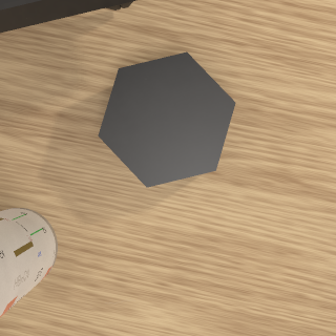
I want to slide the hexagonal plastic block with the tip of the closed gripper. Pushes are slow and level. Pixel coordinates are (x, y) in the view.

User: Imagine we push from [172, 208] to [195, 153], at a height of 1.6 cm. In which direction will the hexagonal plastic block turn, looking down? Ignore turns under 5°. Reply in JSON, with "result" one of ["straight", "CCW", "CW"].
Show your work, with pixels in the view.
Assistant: In the view, it goes mostly up.
The center of mass is at [168, 121].
The push's line passes right of the center of mass.
Pushing up, right of the center of mass, turns it counterclockwise.
Answer: {"result": "CCW"}
